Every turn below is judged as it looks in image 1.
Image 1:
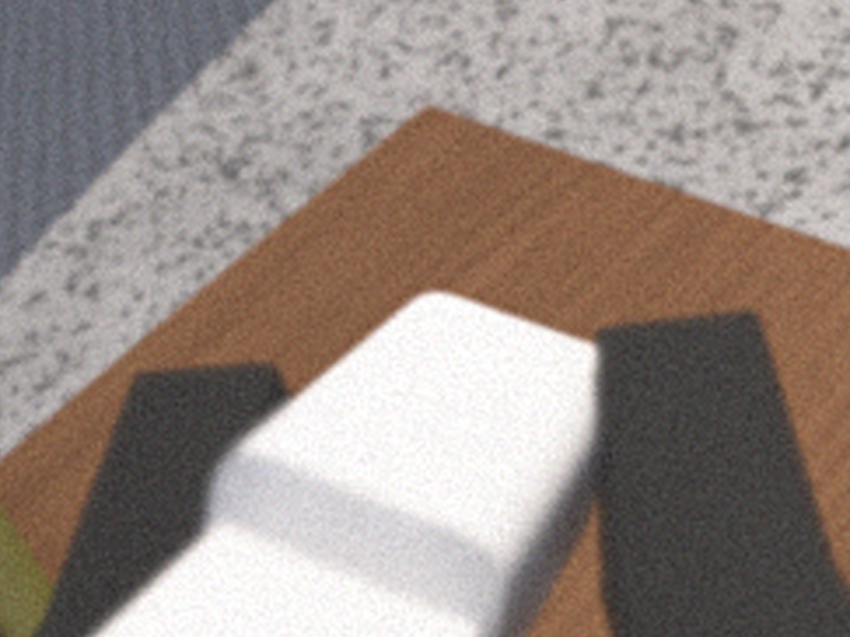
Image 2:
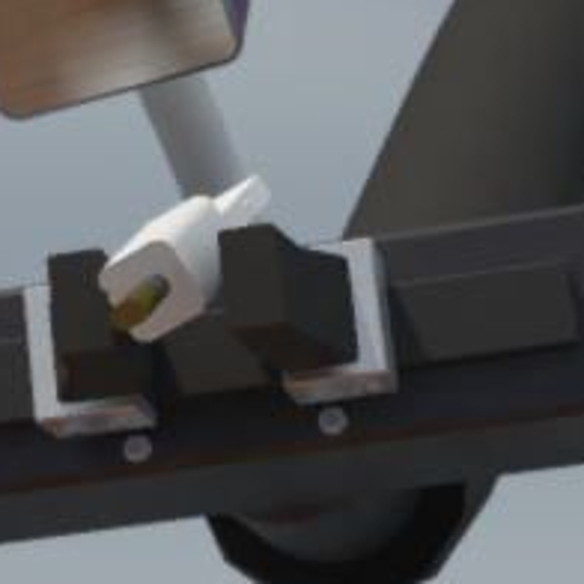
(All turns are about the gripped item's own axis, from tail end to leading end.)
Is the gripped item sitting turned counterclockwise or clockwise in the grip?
clockwise
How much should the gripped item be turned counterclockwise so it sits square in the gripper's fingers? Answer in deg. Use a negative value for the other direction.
+23
